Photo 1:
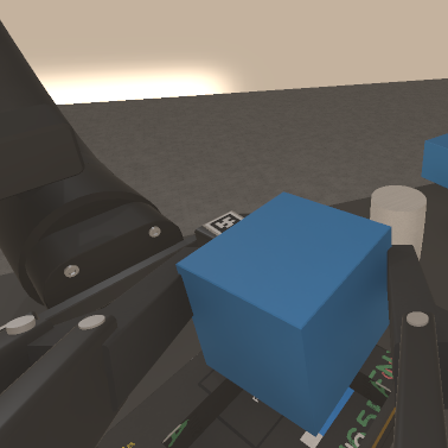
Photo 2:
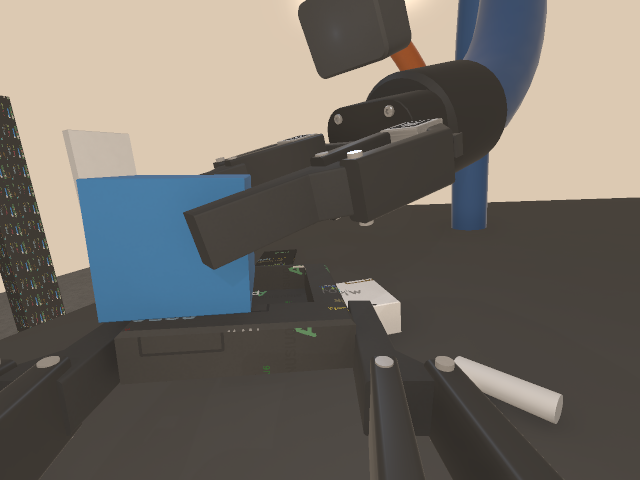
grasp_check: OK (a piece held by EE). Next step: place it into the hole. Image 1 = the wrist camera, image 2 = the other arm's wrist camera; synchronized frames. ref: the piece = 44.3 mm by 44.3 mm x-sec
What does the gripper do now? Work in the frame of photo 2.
Turn the piece 2° clockwise, as seen from its back end. Shift the piece 23 mm right and 7 mm farther from the camera. Then slide it straight in.
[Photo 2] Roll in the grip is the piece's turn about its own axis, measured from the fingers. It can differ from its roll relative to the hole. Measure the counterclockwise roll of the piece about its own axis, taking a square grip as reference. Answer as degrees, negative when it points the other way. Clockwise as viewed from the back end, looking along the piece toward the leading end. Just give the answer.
-30
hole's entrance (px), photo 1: (282, 415)
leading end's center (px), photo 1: (303, 342)
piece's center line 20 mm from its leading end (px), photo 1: (297, 299)
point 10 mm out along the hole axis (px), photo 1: (279, 393)
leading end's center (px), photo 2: (192, 291)
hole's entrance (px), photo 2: (252, 282)
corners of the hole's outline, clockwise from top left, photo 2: (206, 268), (304, 265), (314, 301), (176, 308)
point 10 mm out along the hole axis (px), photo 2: (251, 259)
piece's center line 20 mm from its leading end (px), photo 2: (188, 239)
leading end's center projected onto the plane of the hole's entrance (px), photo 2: (192, 294)
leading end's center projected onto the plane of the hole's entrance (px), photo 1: (303, 344)
